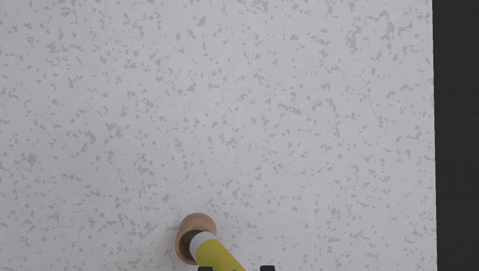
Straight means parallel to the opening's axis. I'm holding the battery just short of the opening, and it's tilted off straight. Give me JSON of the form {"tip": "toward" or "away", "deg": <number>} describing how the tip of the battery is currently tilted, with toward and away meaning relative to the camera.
{"tip": "away", "deg": 5}
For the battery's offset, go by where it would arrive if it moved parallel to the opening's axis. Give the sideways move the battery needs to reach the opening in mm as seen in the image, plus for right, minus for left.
-3.7 mm
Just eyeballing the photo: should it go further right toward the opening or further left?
It should go further left.
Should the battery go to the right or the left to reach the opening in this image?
The left
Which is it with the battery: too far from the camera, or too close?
Too close to the camera, 2.6 mm.
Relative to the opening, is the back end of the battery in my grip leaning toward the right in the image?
Yes
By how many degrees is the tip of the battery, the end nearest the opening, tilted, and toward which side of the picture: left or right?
20° to the left
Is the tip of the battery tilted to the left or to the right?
The tip is tilted to the left.
